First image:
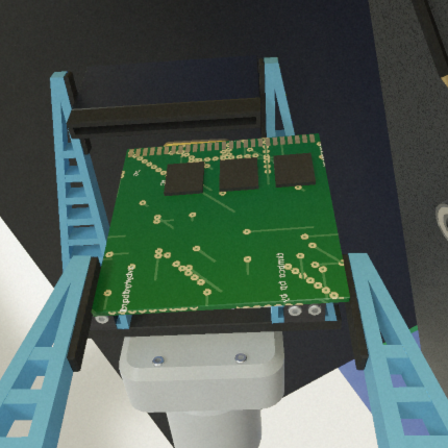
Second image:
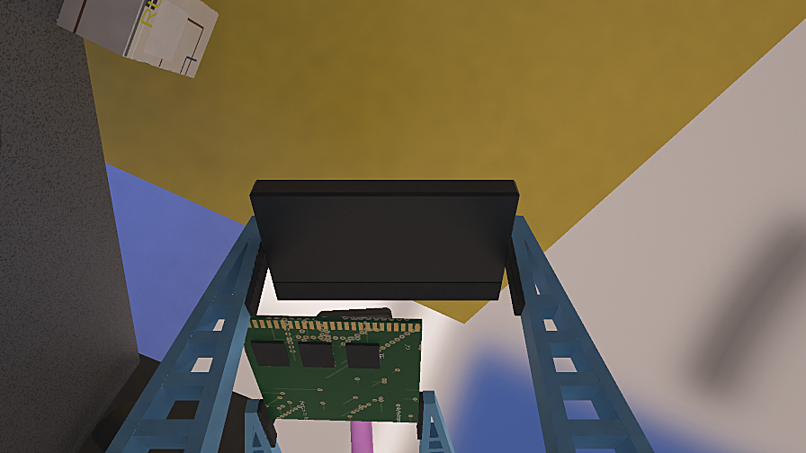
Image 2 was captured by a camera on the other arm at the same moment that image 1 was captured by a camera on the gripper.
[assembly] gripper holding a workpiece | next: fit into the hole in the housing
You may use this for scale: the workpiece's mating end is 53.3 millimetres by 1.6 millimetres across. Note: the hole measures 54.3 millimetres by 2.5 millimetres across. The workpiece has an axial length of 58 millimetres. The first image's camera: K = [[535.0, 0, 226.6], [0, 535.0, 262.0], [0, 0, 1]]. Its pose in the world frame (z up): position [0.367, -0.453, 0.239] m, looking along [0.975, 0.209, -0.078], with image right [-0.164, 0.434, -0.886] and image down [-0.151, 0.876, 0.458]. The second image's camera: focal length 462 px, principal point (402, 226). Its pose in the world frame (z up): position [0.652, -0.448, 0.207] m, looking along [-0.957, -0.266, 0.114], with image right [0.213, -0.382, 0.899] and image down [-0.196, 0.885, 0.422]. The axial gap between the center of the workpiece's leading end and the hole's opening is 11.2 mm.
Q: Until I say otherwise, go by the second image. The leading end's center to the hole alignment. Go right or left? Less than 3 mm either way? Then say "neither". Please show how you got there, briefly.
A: Leading end at (327, 318), hole at (388, 293)
Gap along the axis ≈ 11.2 mm
Pushed straight in, it lands at (323, 291)
Its miss has a component of 64.6 px left
Scale that way ≈ 3.8 px/mm
Offset = 64.6 / 3.8 = 17.0 mm
Answer: right

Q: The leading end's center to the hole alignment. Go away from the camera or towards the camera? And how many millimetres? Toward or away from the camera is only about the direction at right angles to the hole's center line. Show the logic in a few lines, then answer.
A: Leading end at (327, 318), hole at (388, 293)
Gap along the axis ≈ 11.2 mm
Pushed straight in, it lands at (323, 291)
Its miss has a component of 8.8 px away from the camera
Scale that way ≈ 2.83 px/mm
Offset = 8.8 / 2.83 = 3.1 mm
Answer: 3.1 mm towards

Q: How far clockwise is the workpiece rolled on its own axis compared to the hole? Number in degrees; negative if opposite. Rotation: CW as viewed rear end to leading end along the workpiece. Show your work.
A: Across its leading end, its midline runs from (235, 316) to (419, 320)
Matched to the hole, that would run from (235, 318) to (419, 318)
So it's rolled about 2° counterclockwise
Answer: -2

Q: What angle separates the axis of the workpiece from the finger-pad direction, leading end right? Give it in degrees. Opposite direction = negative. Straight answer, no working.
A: 0

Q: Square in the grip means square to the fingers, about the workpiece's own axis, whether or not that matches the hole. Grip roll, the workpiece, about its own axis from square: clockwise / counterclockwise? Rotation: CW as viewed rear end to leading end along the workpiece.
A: counterclockwise
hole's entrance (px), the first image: (164, 126)
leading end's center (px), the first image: (221, 143)
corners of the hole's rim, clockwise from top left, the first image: (72, 127), (256, 116), (256, 124), (75, 135)
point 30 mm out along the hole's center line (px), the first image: (154, 191)
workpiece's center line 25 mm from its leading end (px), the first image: (220, 202)
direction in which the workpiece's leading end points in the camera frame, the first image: [0.01, -0.74, 0.68]
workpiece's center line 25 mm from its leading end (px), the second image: (335, 368)
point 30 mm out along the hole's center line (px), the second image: (390, 358)
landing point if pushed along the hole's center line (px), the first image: (222, 121)

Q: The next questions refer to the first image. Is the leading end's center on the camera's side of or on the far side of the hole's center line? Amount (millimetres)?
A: 3.8 mm to the camera's side

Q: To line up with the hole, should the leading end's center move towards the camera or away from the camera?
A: away

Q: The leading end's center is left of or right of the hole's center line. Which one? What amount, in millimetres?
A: 16.9 mm right

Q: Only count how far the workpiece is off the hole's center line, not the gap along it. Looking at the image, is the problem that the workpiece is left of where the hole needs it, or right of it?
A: It's right of it.
